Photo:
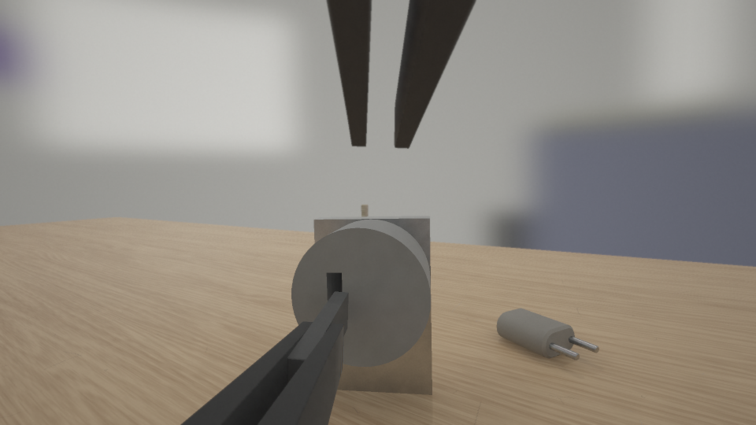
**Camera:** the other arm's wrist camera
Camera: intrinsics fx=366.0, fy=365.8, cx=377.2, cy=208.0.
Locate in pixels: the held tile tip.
[341, 309]
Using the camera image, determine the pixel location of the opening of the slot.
[334, 291]
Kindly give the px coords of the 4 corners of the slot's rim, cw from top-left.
[326, 272], [341, 272], [342, 309], [327, 309]
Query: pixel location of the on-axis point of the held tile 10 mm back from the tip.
[336, 318]
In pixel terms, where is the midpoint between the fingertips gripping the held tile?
[324, 342]
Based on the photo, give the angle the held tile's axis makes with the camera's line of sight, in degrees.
22.6
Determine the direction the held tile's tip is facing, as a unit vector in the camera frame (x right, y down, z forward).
[0.10, -0.07, 0.99]
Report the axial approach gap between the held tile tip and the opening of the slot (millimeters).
3
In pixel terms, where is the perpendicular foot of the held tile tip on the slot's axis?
[333, 293]
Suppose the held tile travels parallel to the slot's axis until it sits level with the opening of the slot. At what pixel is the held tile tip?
[342, 307]
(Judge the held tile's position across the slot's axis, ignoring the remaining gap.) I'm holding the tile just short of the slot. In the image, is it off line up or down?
down
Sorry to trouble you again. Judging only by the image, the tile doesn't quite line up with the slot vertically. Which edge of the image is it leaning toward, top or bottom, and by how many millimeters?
Bottom, 7 mm
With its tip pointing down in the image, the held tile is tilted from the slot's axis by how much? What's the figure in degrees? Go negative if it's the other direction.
-0.2
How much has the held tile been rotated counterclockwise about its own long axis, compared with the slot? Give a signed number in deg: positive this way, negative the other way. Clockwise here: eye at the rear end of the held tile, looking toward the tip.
-3.1
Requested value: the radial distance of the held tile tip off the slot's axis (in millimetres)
8
